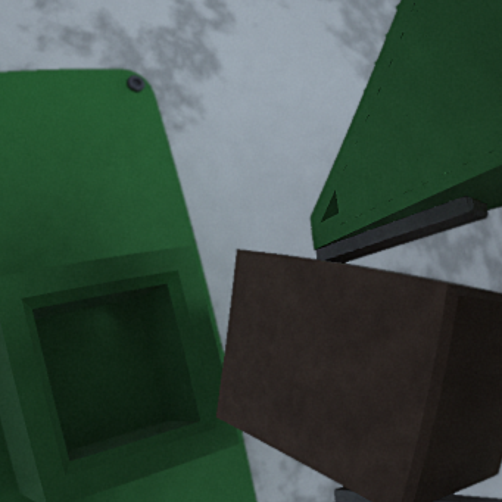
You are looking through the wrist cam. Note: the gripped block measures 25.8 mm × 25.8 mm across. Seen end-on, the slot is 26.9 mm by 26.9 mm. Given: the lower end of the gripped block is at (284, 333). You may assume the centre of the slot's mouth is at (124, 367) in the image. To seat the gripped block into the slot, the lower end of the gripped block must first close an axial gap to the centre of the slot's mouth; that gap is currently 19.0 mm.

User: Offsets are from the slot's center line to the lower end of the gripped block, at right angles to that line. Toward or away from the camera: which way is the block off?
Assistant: Away from the camera
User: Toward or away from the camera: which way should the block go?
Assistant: Toward the camera
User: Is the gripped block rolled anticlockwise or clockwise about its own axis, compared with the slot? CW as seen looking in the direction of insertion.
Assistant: clockwise
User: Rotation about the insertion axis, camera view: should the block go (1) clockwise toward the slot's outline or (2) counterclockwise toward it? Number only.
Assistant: 2
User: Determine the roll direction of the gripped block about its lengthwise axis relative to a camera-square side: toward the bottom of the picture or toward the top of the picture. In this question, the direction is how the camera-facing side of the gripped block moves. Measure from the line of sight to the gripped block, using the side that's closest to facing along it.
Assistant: down
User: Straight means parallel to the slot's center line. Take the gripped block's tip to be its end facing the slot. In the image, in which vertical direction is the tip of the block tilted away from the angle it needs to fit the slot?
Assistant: Up
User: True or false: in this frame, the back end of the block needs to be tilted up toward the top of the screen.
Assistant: True
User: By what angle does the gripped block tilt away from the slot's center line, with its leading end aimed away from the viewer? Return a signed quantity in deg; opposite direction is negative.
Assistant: -1
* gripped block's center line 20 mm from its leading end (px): (379, 363)
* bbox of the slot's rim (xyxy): [34, 281, 205, 462]
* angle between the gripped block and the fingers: 20°
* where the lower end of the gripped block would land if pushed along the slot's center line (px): (222, 347)
